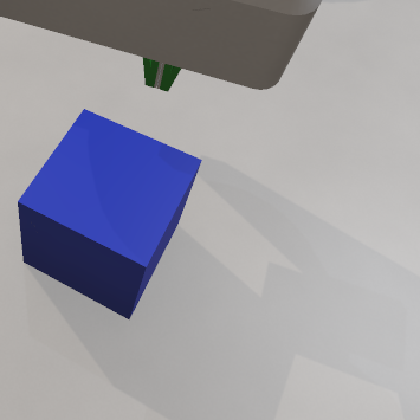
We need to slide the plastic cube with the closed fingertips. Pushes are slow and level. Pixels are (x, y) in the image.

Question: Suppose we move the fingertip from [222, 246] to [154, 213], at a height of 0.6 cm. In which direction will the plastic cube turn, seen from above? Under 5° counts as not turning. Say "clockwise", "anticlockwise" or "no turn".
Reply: anticlockwise
